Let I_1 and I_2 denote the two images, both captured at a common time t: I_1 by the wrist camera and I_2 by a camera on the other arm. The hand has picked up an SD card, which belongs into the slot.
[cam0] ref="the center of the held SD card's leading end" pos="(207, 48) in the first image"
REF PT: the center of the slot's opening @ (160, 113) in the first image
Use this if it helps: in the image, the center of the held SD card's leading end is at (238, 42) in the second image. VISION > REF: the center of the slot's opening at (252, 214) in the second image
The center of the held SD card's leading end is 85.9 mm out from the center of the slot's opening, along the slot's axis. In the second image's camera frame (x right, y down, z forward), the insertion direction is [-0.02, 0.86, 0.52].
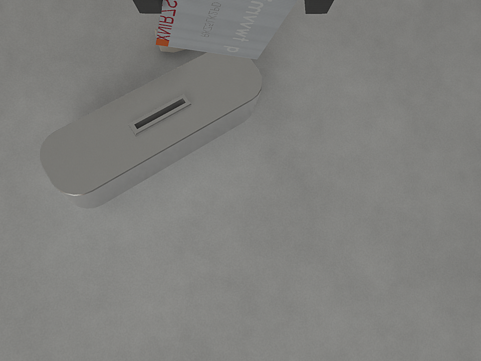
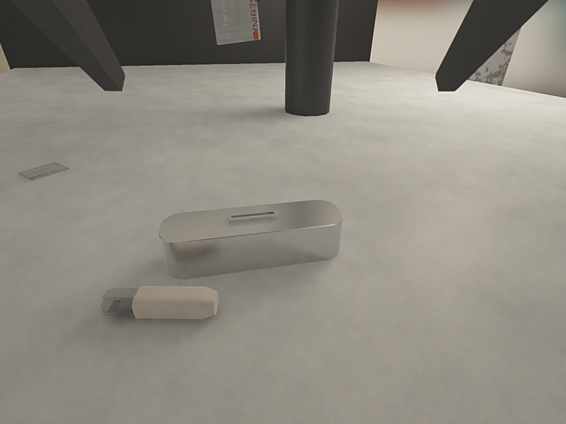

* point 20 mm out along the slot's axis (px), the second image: (251, 183)
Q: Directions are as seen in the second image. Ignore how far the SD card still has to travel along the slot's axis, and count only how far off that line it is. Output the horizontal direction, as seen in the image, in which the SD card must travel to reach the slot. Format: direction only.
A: right
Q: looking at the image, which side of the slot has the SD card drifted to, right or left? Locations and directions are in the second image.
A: left
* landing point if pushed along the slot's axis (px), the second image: (246, 193)
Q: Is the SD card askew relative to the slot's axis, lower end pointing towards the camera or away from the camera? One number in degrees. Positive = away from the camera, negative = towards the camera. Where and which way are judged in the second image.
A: -8
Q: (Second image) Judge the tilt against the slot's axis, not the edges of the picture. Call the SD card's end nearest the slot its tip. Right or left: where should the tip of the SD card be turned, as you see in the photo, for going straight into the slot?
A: left
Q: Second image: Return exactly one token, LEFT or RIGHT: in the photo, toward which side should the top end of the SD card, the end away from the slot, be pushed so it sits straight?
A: RIGHT
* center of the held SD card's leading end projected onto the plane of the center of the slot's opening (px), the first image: (195, 163)
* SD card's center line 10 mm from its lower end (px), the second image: (235, 19)
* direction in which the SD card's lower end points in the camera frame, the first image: [-0.27, 0.18, 0.95]
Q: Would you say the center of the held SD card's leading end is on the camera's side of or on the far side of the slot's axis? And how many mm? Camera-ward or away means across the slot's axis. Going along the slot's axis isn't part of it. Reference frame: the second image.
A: 26.9 mm to the far side
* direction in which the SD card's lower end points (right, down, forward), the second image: [0.07, 0.92, 0.40]
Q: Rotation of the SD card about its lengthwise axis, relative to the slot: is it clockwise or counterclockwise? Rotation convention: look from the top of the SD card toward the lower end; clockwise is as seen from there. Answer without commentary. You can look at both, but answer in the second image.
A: clockwise
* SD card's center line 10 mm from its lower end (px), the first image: (217, 26)
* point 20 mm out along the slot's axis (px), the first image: (158, 91)
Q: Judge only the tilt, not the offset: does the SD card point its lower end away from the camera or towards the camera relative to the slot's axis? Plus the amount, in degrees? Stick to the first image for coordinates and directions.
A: 6 deg away
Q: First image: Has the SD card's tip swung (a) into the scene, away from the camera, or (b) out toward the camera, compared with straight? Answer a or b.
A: a
